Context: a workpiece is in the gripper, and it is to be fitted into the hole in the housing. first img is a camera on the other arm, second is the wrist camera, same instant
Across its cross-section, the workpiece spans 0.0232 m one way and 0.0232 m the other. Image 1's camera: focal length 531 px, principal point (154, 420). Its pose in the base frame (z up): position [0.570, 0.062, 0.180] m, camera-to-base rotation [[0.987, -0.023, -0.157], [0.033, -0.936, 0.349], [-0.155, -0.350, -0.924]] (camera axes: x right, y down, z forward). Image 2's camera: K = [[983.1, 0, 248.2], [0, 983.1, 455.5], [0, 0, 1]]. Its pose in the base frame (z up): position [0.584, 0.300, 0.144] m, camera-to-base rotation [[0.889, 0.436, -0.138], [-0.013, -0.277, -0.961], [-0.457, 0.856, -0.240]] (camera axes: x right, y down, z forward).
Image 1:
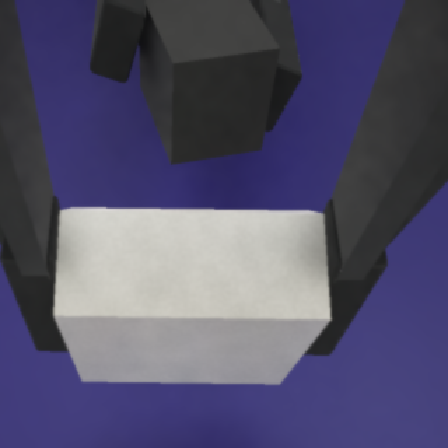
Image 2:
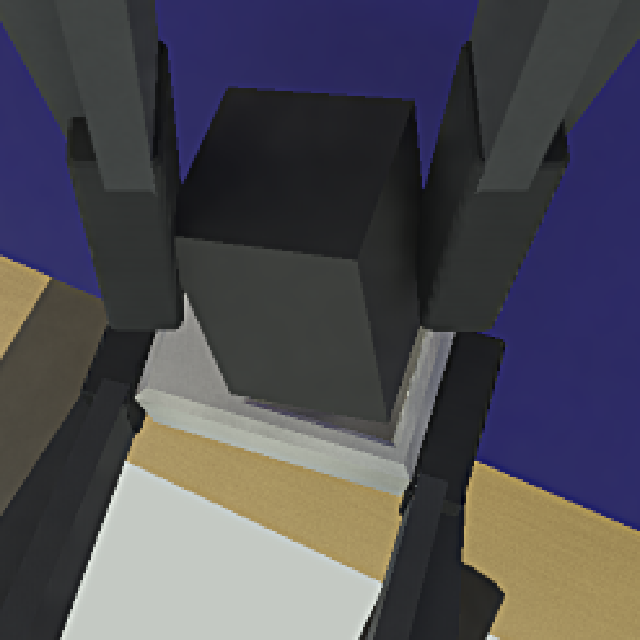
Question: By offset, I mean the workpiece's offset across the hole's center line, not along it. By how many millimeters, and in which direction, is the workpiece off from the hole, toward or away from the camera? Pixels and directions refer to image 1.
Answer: 7.8 mm toward the camera
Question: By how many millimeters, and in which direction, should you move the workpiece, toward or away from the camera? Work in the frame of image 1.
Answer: 7.8 mm away from the camera
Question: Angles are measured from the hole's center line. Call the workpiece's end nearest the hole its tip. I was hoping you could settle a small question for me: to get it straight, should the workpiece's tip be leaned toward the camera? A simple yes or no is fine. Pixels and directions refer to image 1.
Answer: No
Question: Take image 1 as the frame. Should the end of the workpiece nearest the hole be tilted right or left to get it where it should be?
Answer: left
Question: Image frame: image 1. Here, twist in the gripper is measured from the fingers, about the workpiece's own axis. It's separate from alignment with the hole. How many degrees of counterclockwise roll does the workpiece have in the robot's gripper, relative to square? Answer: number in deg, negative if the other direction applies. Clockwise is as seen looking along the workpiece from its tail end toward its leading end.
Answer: -19
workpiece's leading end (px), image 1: (221, 111)
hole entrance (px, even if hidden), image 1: (218, 254)
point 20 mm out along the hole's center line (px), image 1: (217, 178)
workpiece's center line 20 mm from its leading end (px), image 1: (197, 63)
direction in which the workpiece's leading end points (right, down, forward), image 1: [0.23, 0.85, -0.47]
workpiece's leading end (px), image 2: (331, 340)
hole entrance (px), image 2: (342, 348)
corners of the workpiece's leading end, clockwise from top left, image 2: (281, 266), (432, 286), (388, 424), (230, 394)
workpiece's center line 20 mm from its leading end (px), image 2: (308, 248)
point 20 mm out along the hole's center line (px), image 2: (345, 313)
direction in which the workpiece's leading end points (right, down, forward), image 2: [0.22, 0.47, 0.85]
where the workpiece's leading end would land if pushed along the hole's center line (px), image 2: (329, 391)
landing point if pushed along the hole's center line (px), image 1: (223, 234)
